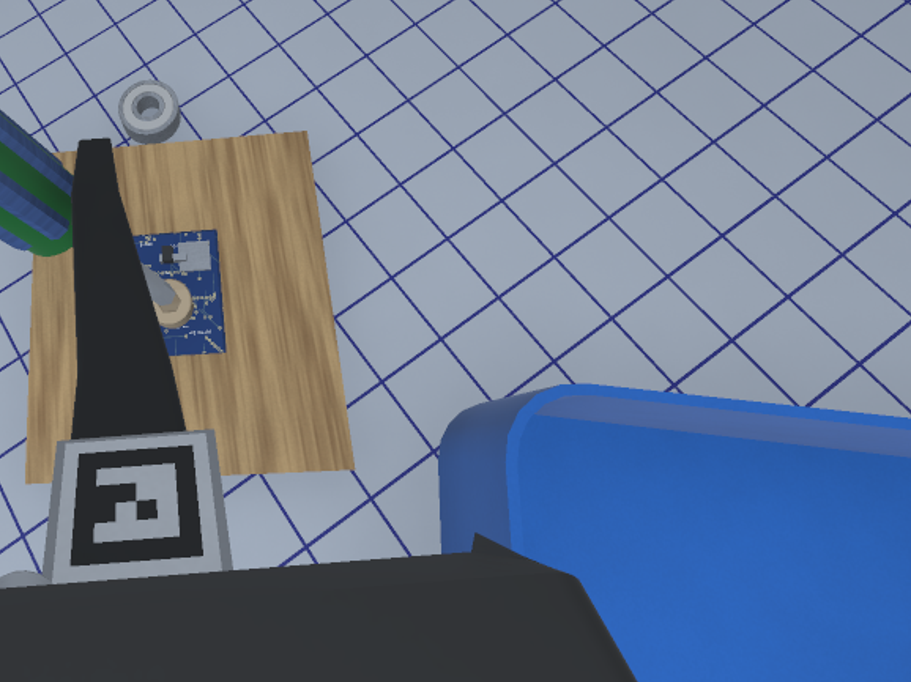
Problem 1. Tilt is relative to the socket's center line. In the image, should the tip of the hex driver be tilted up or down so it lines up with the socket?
up

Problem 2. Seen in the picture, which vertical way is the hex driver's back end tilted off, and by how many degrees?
Up, 4.7°

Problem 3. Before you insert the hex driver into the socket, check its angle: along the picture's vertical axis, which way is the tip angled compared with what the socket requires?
Down

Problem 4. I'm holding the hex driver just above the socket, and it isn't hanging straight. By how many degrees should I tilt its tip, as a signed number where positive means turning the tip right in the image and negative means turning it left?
-15.6°

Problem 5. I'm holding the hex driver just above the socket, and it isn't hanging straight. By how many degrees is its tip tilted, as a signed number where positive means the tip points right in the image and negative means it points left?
15.6°
